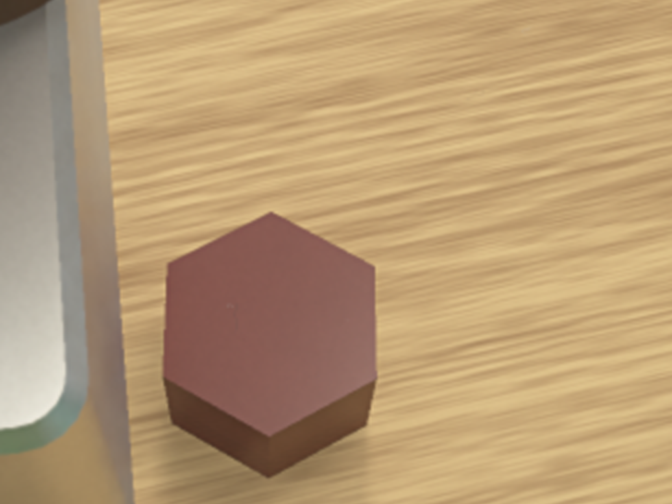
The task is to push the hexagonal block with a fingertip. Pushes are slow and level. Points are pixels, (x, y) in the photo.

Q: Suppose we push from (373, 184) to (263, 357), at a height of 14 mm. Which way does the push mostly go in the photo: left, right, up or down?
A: down

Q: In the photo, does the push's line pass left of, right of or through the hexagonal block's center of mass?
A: Through it

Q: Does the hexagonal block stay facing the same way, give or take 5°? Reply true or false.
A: true
